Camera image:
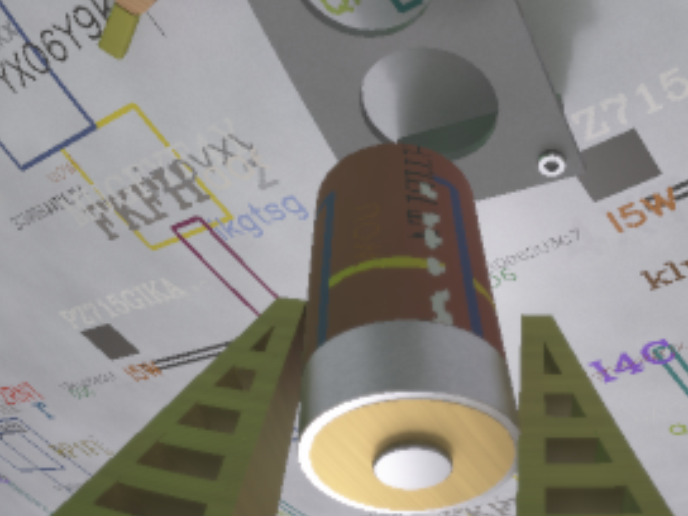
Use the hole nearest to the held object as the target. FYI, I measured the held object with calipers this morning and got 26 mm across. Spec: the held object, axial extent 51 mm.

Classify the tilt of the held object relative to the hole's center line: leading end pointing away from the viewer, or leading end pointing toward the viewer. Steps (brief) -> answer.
If it were straight, the held object would be seen about 44° from end-on
It's seen about 37° from end-on
Its back end leans 44 - 37 = 7° toward the viewer, so its leading end points away from the viewer
=> away

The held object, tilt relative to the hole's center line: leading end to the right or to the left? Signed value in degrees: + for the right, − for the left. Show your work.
Leading end at (395, 208)
50 mm back along its center line: (412, 461)
If it were straight, that would be at (338, 478)
The difference has a component of 68.2 px to the right
At about 8.72 px/mm, that's 68.2 / 8.72 = 7.8 mm
Its back end leans asin(7.8 / 50) = 9° that way, so its leading end points to the left
=> -9

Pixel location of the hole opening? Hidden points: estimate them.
(428, 107)

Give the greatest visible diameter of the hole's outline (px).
141

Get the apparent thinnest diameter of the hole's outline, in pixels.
113

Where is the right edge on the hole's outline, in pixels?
(496, 123)

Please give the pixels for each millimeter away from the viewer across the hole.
4.2

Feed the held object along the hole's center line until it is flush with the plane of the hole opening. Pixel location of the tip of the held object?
(419, 107)

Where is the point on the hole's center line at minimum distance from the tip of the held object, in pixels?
(406, 209)
